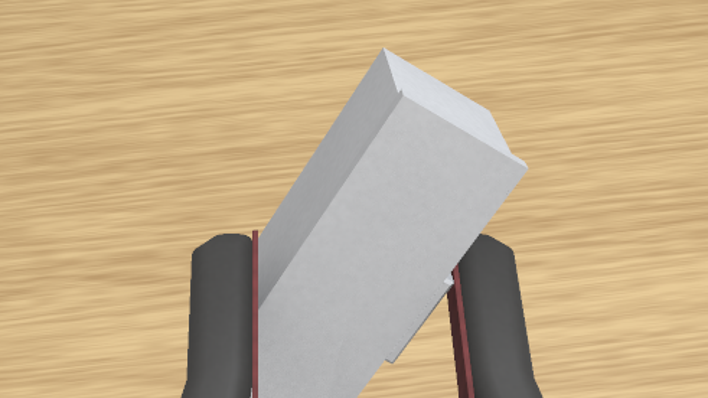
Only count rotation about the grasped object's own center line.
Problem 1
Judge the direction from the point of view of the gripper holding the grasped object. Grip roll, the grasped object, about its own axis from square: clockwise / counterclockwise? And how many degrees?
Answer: 31° clockwise
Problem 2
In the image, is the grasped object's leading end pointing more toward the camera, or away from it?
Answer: Away
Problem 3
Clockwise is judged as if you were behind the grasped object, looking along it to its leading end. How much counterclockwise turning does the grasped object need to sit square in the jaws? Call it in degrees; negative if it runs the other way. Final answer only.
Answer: 31
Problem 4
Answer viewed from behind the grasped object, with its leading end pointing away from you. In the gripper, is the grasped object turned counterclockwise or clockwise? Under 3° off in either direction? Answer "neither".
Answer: Clockwise
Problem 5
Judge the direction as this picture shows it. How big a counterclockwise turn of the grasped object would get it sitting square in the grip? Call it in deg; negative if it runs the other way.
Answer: 31
